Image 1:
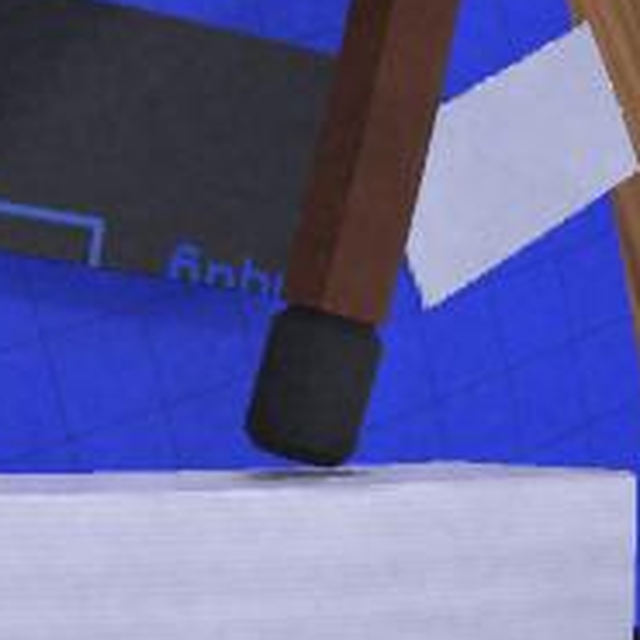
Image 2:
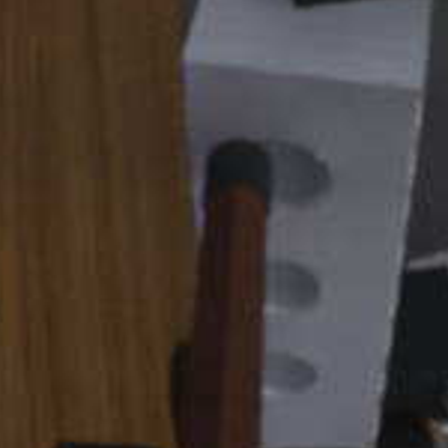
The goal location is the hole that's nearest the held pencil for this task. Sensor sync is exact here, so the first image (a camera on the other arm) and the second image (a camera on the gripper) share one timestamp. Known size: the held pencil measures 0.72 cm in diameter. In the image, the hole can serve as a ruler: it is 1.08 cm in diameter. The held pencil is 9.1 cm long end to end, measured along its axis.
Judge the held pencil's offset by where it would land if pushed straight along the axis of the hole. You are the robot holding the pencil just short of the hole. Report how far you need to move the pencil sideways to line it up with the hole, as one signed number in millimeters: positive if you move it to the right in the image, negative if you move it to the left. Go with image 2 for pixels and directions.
+4 mm

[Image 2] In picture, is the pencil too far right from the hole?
No

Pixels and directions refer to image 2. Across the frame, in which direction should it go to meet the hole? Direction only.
right

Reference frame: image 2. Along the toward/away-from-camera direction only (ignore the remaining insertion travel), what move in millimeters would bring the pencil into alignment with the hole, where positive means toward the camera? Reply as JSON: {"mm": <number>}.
{"mm": -2}

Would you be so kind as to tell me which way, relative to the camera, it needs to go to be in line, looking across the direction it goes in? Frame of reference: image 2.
Away from the camera

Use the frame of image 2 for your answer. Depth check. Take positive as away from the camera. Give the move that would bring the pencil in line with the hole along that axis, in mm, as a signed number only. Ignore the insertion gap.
+2

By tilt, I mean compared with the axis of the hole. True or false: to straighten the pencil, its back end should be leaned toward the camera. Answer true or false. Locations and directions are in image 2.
false

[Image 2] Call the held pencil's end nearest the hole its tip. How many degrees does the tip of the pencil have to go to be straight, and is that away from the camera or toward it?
16°, toward the camera

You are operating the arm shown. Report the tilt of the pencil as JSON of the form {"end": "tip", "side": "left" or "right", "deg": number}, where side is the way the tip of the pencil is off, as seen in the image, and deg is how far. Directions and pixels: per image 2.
{"end": "tip", "side": "left", "deg": 6}

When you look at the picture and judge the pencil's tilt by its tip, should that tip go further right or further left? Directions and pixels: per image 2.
The tip should go further right.
